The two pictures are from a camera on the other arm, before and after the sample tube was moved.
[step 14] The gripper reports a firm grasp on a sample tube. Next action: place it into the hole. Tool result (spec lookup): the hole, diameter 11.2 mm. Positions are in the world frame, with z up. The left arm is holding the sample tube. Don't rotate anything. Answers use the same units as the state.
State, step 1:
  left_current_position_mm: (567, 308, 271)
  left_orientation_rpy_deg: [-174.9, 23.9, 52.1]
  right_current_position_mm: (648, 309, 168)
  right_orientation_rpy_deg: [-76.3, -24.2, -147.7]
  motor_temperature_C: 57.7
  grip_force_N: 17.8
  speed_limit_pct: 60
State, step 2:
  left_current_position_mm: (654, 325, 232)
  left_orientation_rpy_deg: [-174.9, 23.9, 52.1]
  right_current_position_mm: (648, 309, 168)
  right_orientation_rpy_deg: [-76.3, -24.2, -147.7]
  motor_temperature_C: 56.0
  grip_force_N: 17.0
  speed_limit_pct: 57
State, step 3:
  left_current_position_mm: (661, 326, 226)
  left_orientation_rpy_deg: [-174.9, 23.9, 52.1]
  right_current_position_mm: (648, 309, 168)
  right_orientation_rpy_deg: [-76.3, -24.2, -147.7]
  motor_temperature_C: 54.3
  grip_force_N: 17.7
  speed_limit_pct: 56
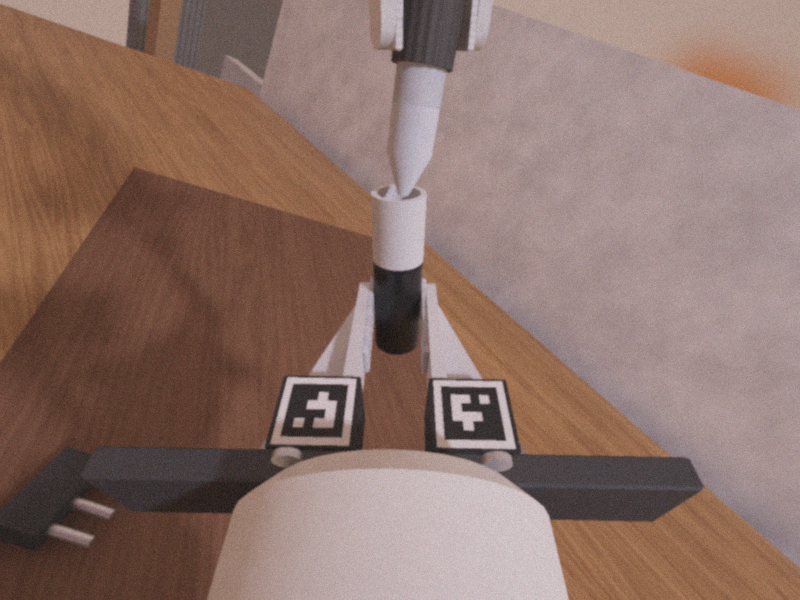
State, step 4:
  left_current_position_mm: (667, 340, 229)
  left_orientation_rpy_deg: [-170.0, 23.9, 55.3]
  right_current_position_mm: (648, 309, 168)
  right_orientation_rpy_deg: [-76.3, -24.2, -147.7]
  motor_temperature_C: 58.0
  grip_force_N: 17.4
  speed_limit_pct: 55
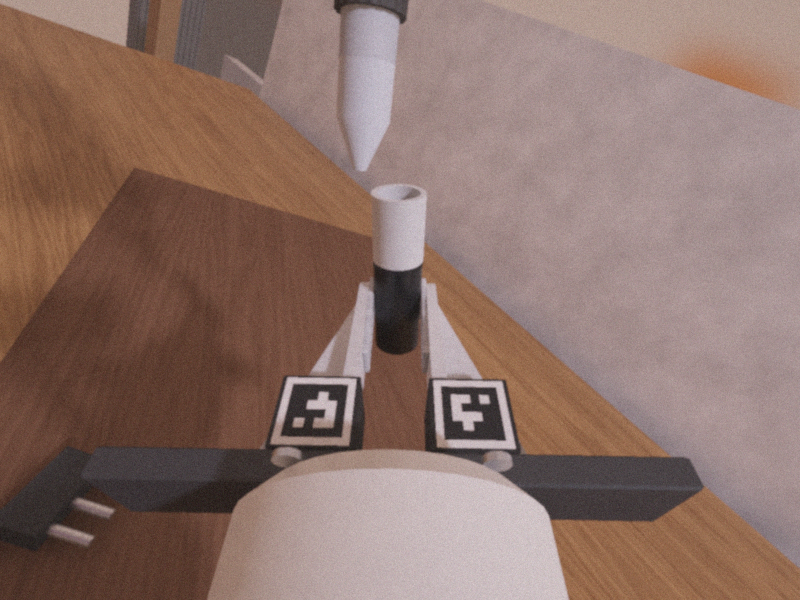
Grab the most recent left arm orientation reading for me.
[-170.0, 23.9, 55.3]
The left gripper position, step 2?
(654, 325, 232)
